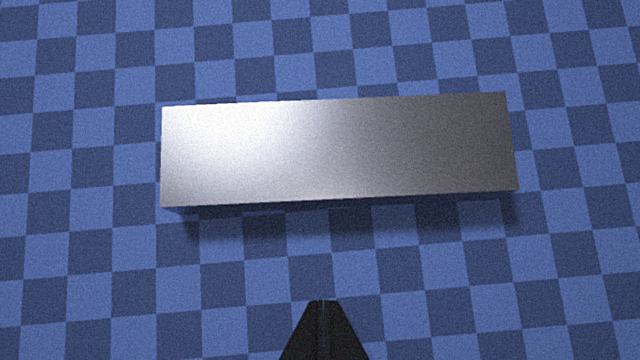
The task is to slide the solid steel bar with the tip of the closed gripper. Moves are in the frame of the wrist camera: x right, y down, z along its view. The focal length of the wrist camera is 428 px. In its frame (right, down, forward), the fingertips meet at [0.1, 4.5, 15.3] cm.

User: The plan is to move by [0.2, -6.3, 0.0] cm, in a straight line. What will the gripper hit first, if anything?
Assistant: The solid steel bar

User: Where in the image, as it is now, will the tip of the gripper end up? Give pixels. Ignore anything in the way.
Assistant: [329, 131]

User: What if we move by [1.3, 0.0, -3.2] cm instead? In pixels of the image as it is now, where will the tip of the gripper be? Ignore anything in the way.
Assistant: [368, 339]

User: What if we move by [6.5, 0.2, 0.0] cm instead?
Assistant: [504, 311]

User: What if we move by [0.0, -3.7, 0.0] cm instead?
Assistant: [323, 203]

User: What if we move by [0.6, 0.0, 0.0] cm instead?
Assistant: [339, 306]
